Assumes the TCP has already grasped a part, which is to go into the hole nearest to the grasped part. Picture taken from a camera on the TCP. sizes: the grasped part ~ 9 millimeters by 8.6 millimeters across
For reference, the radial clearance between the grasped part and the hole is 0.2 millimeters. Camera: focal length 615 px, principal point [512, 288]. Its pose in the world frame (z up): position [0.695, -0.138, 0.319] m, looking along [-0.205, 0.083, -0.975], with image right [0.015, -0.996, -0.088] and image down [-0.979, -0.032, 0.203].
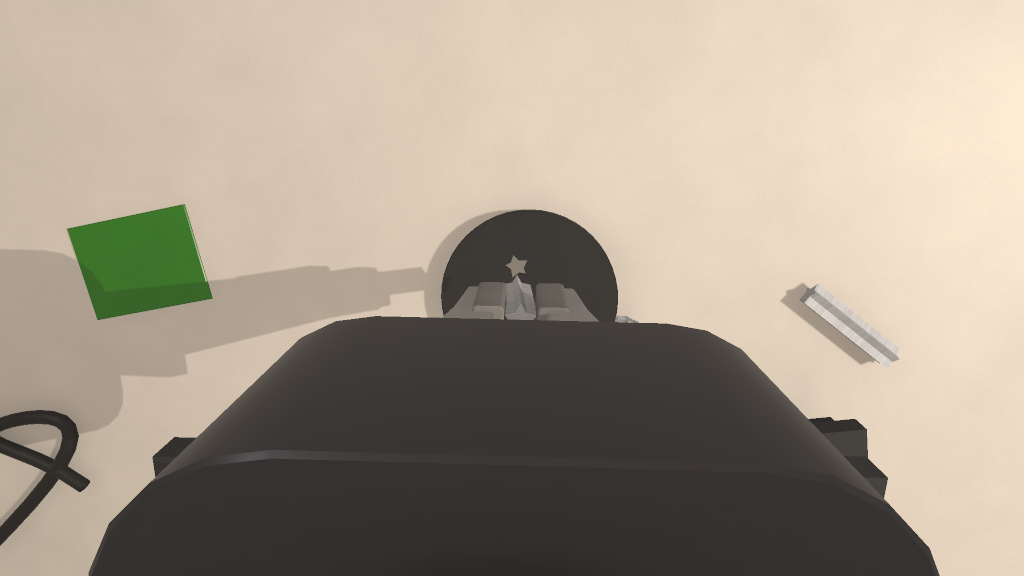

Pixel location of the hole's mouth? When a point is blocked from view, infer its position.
[516, 267]
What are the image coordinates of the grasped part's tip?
[516, 288]
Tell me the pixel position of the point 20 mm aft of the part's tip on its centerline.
[518, 302]
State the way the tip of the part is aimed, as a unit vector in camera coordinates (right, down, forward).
[-0.02, -0.21, 0.98]
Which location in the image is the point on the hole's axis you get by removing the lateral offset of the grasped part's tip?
[509, 282]
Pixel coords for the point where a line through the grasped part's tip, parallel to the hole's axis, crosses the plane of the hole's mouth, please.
[522, 272]
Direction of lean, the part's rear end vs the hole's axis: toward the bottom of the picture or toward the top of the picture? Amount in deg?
1° down
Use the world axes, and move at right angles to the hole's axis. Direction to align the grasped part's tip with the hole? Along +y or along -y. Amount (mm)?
2.5 mm +y
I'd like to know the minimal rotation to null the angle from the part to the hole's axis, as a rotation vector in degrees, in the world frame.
[-6, 0, 0]
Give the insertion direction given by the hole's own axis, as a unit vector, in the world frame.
[0.00, 0.00, -1.00]
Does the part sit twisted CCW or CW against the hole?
It sits twisted 16° CW.
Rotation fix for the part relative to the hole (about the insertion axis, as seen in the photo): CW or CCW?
CCW
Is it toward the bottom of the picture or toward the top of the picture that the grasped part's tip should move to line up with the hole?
up
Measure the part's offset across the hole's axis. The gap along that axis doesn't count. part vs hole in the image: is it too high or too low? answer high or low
low
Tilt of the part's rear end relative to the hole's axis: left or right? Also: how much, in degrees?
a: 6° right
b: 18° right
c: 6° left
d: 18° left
a
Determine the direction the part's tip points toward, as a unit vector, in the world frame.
[0.01, 0.11, -0.99]
